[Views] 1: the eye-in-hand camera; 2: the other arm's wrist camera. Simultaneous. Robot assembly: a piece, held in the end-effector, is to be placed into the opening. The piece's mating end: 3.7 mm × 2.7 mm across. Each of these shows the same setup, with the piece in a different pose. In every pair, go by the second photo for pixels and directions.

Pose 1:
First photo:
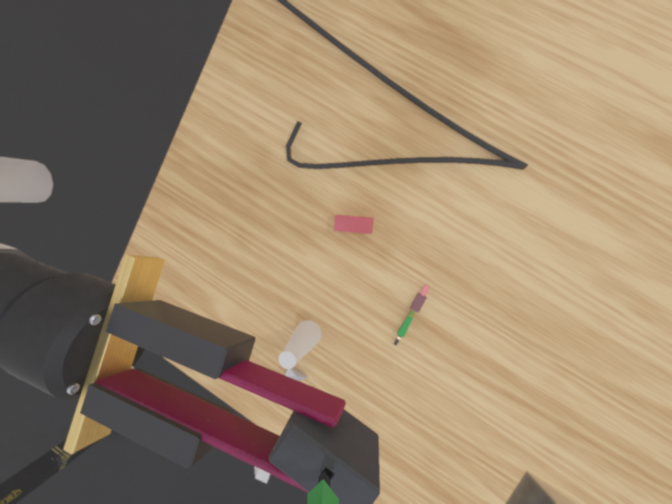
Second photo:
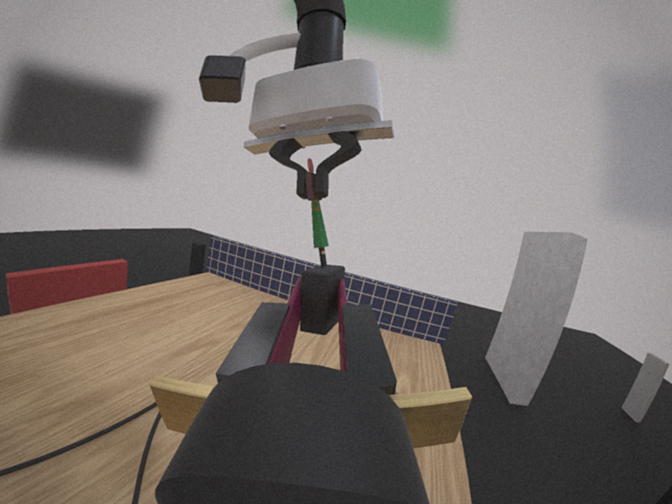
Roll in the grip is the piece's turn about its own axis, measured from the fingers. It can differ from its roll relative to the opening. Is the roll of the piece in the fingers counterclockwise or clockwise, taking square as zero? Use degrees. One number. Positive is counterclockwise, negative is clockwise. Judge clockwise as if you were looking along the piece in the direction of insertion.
-14.8

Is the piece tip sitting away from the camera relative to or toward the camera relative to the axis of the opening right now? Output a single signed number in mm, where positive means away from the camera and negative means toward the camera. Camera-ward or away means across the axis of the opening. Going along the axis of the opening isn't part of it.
-1

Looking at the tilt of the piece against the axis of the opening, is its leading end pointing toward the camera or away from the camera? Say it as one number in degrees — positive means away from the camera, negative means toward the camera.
-4.2

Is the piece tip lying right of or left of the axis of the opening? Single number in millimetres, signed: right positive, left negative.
1

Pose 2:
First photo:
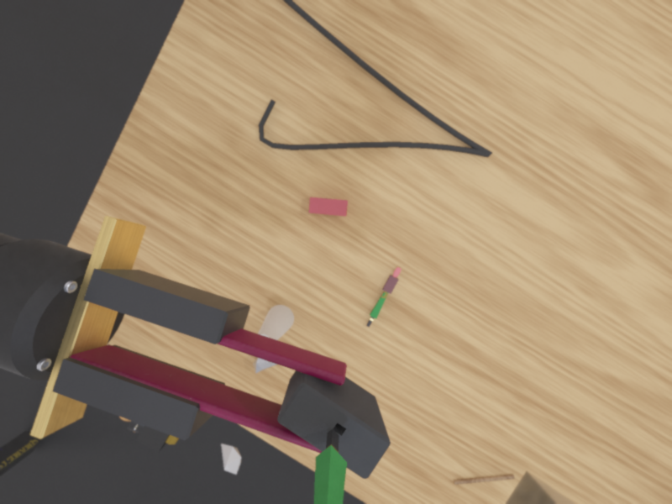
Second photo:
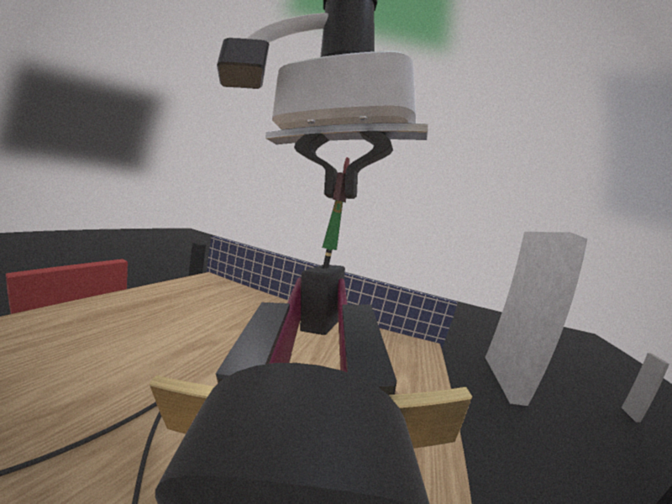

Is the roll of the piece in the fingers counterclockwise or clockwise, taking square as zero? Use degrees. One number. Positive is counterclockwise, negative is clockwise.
-15.4

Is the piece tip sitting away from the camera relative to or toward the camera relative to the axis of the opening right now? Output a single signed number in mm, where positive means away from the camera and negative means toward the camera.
-2

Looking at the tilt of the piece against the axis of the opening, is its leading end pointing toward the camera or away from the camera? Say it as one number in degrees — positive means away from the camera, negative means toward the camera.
1.4

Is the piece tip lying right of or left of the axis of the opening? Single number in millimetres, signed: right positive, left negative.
2

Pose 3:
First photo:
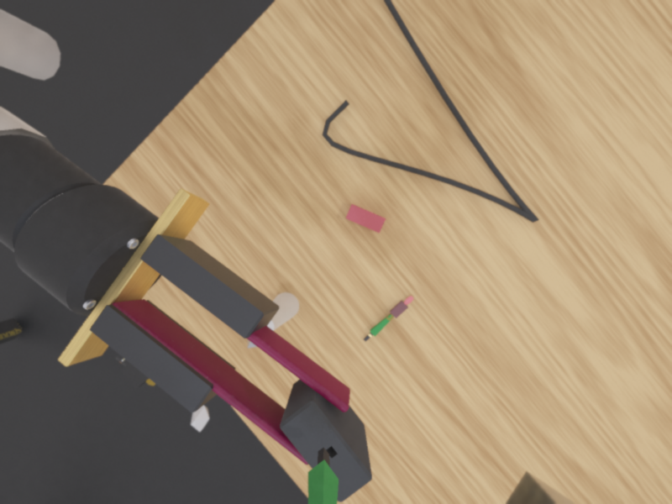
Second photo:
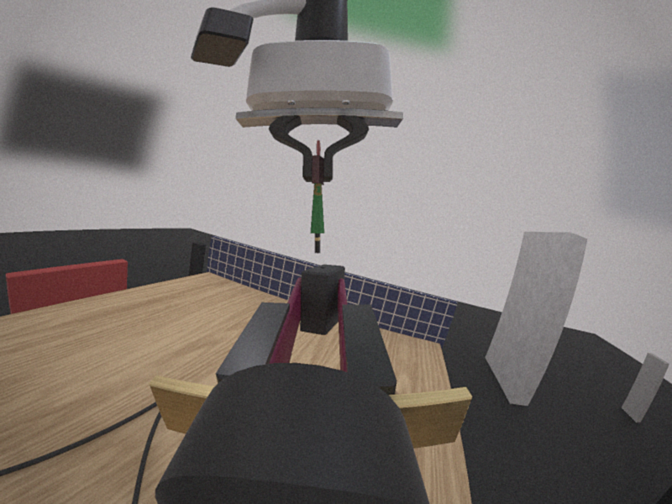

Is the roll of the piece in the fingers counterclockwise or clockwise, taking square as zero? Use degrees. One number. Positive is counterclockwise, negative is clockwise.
-19.9

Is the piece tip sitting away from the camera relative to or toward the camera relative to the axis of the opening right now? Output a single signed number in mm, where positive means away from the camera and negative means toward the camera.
-6

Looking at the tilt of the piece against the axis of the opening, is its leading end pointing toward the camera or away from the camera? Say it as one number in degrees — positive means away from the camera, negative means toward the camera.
-0.3

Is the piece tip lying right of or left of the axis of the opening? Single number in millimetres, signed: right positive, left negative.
-4

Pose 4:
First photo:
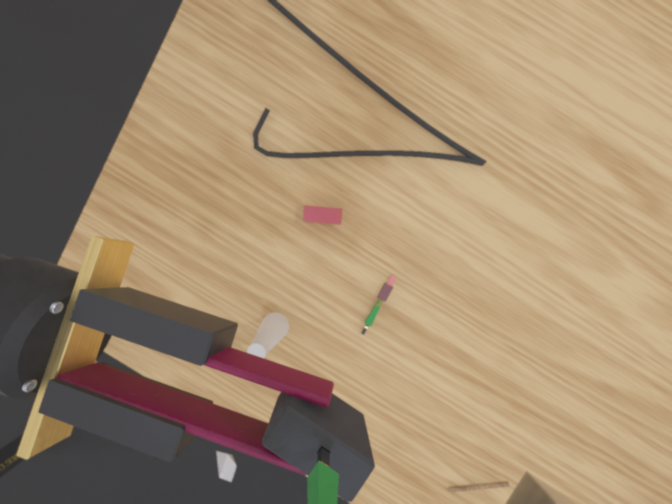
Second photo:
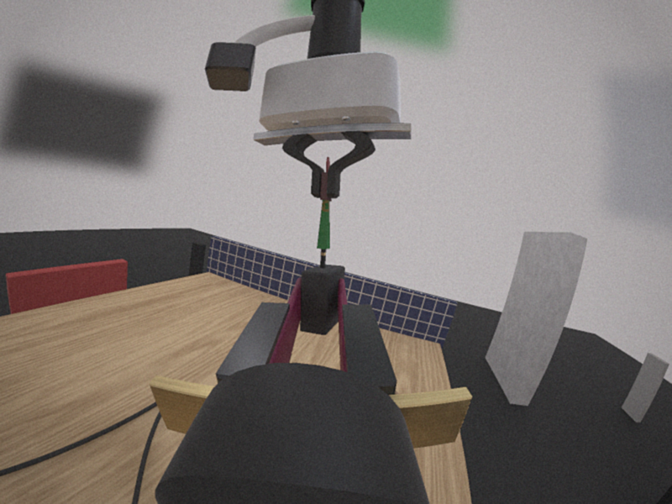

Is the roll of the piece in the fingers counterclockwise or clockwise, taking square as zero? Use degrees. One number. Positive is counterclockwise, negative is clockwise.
0.0

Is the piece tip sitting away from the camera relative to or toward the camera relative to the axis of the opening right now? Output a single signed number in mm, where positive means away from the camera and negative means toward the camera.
0

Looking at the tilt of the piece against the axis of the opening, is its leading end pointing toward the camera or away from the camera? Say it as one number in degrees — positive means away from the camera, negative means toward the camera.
0.0

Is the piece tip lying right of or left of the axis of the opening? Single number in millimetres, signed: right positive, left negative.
0
